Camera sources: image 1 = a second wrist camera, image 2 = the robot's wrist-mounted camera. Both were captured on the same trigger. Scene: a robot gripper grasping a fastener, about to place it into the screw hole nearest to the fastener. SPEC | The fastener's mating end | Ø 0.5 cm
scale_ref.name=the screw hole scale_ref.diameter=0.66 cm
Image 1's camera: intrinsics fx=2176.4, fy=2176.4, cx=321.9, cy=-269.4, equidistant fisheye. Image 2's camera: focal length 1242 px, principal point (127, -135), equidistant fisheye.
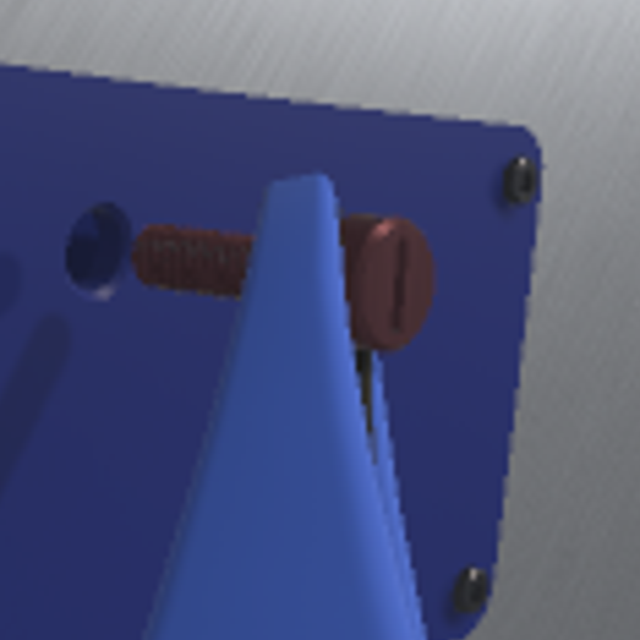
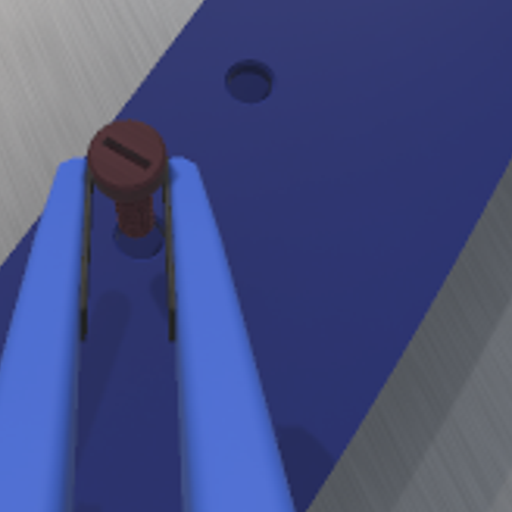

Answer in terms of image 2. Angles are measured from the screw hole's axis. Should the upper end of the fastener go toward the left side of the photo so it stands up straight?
No
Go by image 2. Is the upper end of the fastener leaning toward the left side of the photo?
Yes
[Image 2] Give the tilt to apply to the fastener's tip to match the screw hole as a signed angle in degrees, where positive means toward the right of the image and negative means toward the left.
-3°
